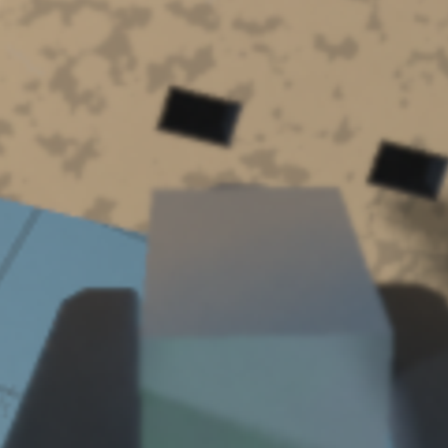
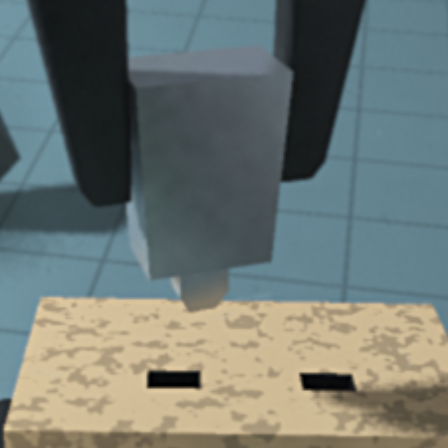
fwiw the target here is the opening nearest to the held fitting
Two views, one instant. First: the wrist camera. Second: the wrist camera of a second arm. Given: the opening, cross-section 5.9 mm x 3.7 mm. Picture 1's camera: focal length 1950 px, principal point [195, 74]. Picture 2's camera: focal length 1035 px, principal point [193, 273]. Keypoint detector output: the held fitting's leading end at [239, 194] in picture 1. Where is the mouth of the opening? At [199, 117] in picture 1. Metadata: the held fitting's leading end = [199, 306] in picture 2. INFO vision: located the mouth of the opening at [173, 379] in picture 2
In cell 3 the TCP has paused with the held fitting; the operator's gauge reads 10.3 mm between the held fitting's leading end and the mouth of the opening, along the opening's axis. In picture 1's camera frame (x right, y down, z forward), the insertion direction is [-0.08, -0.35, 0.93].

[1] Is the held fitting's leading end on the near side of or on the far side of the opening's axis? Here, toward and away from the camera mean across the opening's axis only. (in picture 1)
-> Far side
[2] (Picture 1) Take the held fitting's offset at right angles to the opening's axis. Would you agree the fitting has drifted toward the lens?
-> No
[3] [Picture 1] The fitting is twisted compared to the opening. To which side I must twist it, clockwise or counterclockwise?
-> Clockwise
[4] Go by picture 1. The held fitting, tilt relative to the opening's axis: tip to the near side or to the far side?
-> Near side
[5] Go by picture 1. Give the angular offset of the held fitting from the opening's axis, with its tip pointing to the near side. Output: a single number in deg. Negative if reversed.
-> 3
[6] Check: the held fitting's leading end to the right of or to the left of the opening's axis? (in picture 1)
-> Right
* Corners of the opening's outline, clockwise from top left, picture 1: [171, 86], [241, 105], [227, 146], [157, 129]
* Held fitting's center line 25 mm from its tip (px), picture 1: [262, 377]
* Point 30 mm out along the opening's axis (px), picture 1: [238, 287]
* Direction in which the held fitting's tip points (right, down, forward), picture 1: [-0.04, -0.41, 0.91]
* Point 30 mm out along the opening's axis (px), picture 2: [178, 129]
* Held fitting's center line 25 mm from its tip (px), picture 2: [201, 88]
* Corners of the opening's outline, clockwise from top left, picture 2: [148, 370], [199, 371], [199, 388], [147, 387]
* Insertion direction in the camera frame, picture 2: [-0.02, 0.91, 0.42]
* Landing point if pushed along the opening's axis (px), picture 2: [197, 386]
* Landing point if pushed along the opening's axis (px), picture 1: [226, 141]
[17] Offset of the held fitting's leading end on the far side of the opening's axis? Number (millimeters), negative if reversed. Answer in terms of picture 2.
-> -1
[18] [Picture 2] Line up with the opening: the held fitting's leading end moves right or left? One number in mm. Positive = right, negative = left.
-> -3
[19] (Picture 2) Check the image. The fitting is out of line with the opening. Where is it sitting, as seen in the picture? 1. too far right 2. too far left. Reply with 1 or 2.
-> 1
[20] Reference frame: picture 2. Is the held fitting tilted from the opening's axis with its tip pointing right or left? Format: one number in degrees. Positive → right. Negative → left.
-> 1
